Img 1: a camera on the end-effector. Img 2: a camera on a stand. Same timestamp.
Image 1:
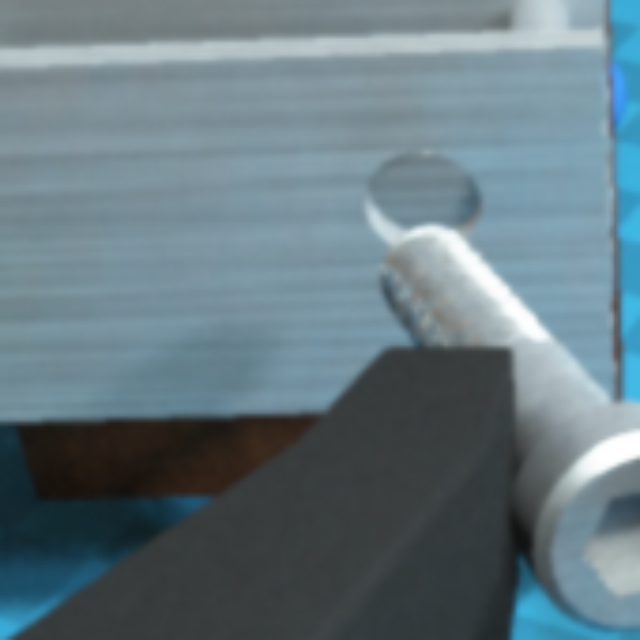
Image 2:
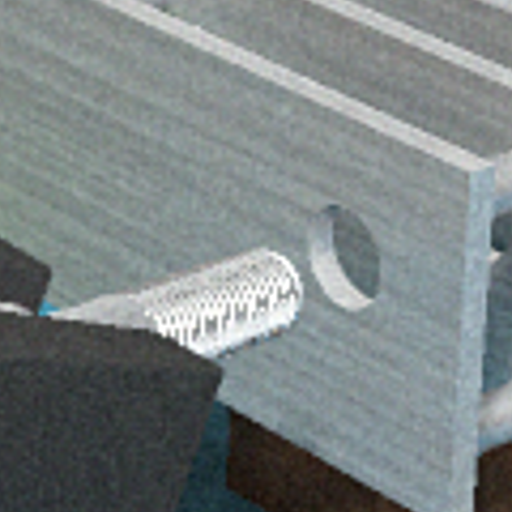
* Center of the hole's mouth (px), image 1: (423, 203)
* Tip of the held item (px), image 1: (428, 274)
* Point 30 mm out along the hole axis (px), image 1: (391, 432)
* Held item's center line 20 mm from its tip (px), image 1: (503, 366)
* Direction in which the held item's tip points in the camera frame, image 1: [-0.33, -0.41, 0.85]
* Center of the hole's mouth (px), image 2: (343, 257)
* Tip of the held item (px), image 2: (264, 292)
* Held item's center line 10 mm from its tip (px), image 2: (208, 312)
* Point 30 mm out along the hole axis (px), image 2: (73, 350)
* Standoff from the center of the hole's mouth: 10 mm
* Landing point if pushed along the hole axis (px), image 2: (352, 262)
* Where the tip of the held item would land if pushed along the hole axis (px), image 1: (437, 204)
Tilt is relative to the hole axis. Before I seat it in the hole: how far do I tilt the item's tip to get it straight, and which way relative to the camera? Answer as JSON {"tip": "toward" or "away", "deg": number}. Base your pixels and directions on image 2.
{"tip": "toward", "deg": 24}
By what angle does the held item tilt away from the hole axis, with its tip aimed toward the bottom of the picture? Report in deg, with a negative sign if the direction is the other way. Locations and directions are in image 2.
0
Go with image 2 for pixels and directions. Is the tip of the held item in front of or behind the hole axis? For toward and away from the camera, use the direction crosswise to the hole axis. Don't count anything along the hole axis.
In front
